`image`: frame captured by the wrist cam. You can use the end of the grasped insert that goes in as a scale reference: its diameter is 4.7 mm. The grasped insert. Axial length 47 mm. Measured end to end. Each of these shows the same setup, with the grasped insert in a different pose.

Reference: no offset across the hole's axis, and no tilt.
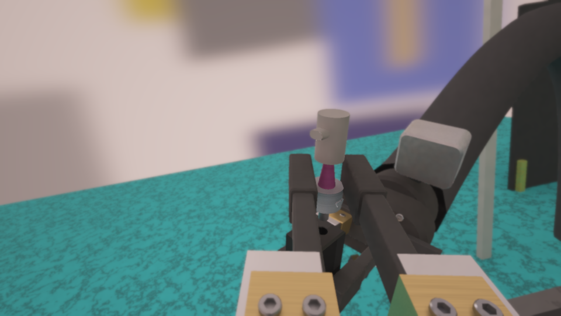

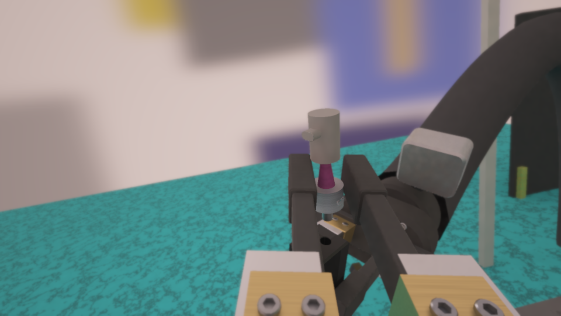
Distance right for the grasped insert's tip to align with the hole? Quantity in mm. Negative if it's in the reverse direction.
+0.2

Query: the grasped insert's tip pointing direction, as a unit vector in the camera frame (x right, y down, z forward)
[0.11, 0.91, 0.41]

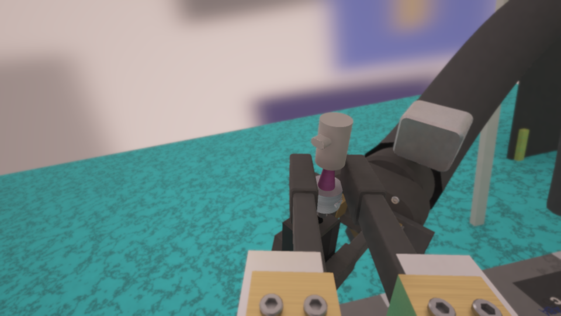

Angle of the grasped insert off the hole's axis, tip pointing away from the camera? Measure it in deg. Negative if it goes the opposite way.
+2

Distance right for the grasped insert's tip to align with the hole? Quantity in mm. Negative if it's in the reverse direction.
-1.7

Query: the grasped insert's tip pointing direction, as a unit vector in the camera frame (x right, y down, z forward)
[-0.01, 0.82, 0.57]
